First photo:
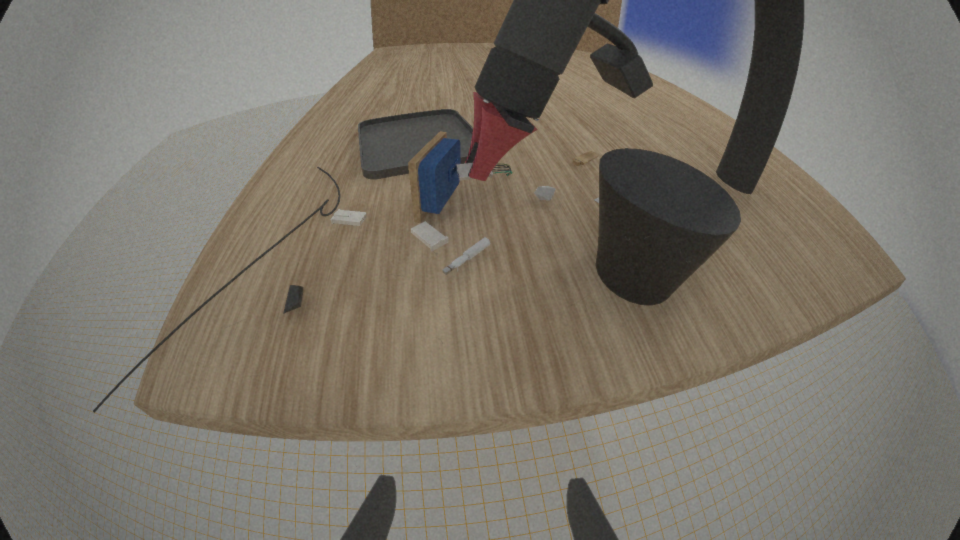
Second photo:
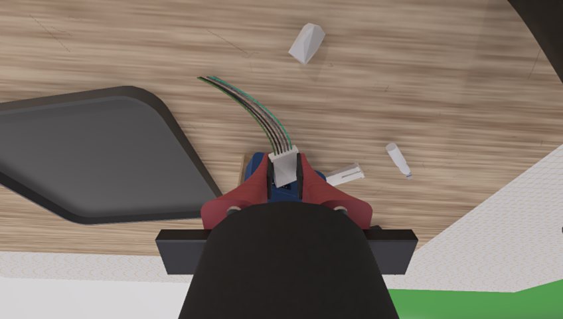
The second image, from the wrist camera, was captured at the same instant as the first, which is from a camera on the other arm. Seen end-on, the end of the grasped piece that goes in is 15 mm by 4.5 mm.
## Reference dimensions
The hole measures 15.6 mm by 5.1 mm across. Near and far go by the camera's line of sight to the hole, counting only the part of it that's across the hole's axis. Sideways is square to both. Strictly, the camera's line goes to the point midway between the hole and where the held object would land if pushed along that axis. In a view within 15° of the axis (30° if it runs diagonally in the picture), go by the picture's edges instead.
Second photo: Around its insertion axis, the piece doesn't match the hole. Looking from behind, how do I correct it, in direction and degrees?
Clockwise by 25°
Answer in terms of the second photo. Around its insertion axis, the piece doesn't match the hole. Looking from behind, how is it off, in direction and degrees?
Counter-clockwise by 25°
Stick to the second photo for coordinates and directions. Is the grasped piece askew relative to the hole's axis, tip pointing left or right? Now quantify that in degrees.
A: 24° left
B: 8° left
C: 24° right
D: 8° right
C
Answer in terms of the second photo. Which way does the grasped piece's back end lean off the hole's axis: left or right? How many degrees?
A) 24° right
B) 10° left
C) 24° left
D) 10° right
C
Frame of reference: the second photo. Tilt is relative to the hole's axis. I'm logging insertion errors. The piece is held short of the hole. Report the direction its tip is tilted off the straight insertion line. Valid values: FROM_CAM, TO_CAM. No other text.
FROM_CAM
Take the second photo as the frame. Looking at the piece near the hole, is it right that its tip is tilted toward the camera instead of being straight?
No
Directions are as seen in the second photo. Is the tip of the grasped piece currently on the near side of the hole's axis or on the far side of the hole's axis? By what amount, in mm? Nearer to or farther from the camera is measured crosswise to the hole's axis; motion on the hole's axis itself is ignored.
1.6 mm to the far side
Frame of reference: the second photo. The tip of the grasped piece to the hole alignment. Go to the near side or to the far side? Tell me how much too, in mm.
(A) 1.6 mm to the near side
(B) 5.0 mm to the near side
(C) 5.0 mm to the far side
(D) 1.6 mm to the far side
A
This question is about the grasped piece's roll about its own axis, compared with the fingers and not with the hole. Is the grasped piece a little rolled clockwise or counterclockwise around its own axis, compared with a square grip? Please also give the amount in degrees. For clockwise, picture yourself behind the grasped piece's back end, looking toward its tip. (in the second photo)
23° counterclockwise
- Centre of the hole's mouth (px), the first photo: (454, 170)
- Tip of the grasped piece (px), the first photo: (457, 172)
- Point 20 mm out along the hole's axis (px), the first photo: (476, 173)
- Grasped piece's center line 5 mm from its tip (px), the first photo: (463, 171)
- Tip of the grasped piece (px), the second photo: (286, 181)
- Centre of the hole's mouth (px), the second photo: (280, 184)
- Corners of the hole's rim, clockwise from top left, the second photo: (270, 177), (290, 184), (291, 190), (269, 184)
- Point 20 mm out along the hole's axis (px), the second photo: (295, 167)
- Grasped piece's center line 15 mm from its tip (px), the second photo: (284, 167)
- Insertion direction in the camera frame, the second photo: [-0.44, 0.58, 0.69]
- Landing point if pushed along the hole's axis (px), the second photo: (283, 184)
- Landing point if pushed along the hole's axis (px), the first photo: (453, 172)
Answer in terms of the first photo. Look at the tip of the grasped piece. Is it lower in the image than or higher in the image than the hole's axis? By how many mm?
1.6 mm lower
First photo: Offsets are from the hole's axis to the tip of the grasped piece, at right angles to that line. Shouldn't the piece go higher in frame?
Yes
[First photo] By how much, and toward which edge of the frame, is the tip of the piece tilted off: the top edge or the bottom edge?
16° toward the bottom edge
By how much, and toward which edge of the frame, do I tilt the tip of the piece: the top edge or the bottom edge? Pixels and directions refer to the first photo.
16° toward the top edge
